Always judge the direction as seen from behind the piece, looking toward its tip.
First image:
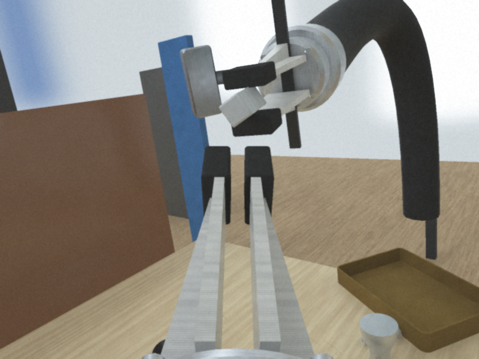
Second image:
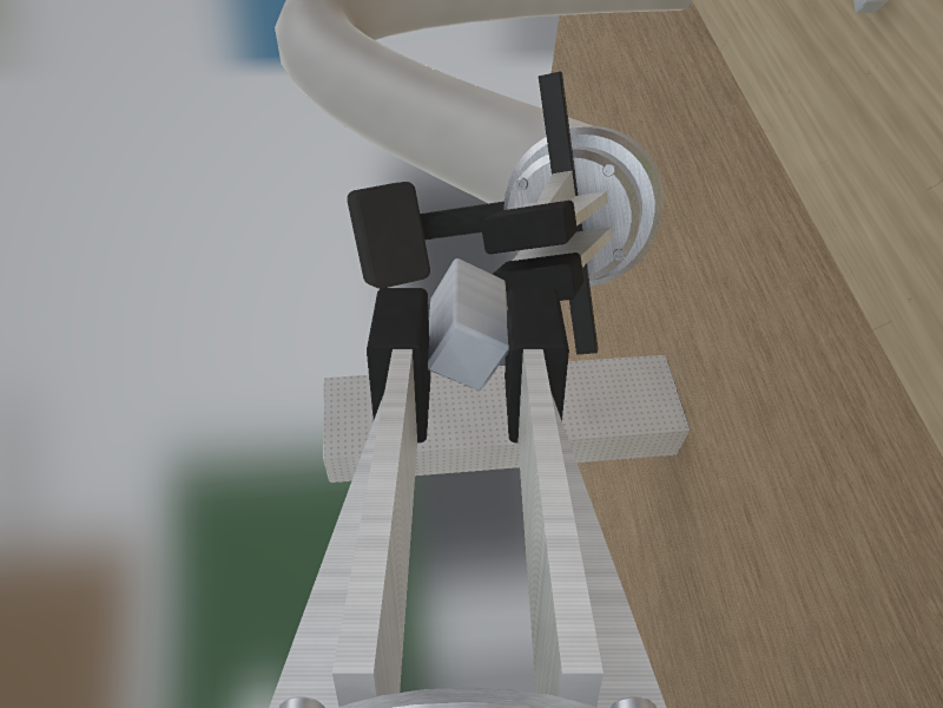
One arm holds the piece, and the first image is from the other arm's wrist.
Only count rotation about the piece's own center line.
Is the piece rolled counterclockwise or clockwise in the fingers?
clockwise
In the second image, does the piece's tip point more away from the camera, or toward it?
away
